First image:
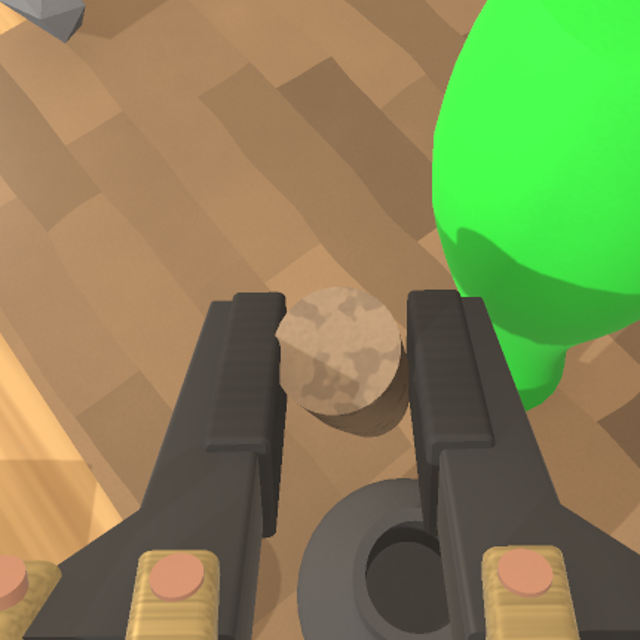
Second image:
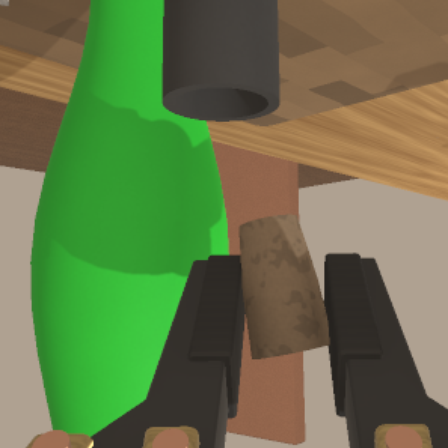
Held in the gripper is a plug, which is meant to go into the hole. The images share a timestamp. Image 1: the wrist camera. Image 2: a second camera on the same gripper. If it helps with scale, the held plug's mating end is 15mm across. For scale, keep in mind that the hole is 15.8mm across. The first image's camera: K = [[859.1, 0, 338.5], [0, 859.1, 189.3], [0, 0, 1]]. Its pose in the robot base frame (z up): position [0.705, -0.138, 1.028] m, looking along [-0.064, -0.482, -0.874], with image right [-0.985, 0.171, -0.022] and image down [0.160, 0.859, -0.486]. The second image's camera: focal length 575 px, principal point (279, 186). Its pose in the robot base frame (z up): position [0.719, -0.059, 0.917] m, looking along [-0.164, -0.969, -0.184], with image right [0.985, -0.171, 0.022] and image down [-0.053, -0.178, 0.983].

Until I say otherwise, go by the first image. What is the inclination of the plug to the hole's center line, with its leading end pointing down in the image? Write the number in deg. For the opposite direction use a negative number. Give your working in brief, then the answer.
Leading end at (369, 395)
20 mm back along its center line: (344, 360)
If it were straight, that would be at (370, 352)
The difference has a component of 7.4 px down in the image
At about 7.63 px/mm, that's 7.4 / 7.63 = 1.0 mm
Its rear end leans asin(1.0 / 20) = 3° that way, so its leading end points up in the image
Answer: -3
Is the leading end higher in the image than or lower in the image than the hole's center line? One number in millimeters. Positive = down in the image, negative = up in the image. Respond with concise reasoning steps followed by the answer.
Leading end at (369, 395), hole at (417, 575)
Gap along the axis ≈ 17.3 mm
Pushed straight in, it lands at (368, 424)
Its miss has a component of 151.1 px up in the image
Scale that way ≈ 6.62 px/mm
Offset = 151.1 / 6.62 = 22.8 mm
Answer: -22.8
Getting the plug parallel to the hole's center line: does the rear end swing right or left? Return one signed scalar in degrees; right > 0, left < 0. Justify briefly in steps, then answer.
Leading end at (369, 395)
20 mm back along its center line: (344, 360)
If it were straight, that would be at (370, 352)
The difference has a component of 26.3 px left
At about 7.88 px/mm, that's 26.3 / 7.88 = 3.3 mm
Its rear end leans asin(3.3 / 20) = 9° that way, so its leading end points right
Answer: 9
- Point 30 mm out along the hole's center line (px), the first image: (431, 552)
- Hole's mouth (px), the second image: (221, 104)
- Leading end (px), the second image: (268, 222)
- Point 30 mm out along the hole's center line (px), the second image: (222, 285)
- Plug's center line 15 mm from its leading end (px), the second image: (282, 296)
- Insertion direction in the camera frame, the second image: [-0.02, -0.98, 0.18]
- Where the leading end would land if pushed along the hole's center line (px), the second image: (266, 139)
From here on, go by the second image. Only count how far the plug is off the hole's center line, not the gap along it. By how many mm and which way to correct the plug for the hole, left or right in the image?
8.2 mm left
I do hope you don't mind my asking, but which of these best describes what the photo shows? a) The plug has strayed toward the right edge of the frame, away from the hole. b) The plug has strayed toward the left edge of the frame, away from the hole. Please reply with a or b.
a
